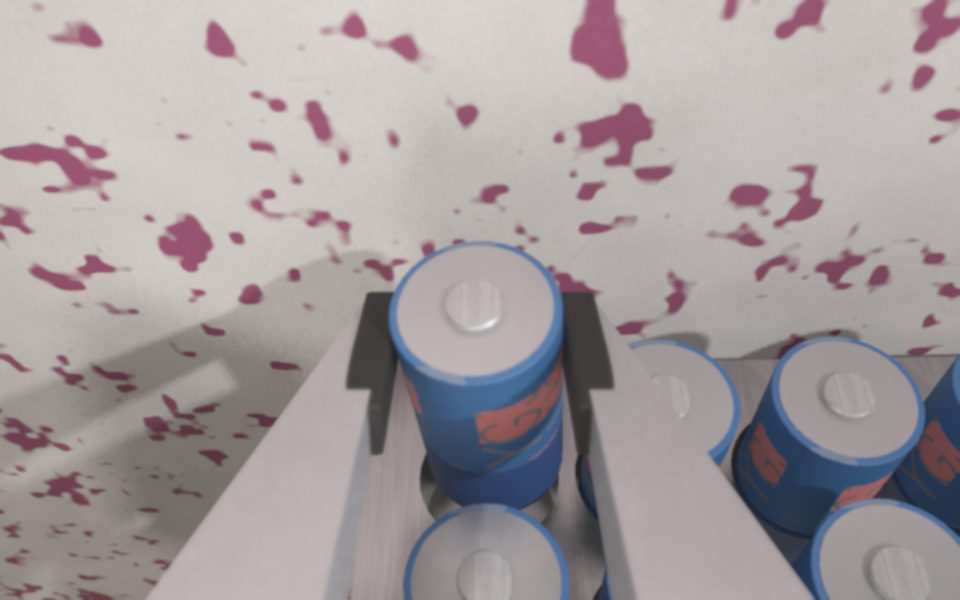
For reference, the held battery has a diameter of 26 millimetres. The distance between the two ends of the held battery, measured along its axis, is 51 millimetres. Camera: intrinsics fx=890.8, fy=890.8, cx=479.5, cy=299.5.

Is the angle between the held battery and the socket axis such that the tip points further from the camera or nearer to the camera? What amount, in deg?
1° further

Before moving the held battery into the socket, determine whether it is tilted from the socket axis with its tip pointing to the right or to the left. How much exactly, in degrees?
3° right

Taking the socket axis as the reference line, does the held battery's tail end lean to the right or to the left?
Left
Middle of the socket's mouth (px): (489, 476)
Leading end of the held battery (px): (495, 451)
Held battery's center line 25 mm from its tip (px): (486, 389)
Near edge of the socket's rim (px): (492, 543)
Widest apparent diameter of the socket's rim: 139 px
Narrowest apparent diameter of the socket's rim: 128 px
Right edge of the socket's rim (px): (558, 473)
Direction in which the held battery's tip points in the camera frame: [0.08, 0.57, 0.82]
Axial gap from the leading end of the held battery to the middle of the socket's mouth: 10.6 mm
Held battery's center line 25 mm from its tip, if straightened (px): (493, 386)
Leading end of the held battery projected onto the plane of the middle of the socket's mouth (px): (496, 475)
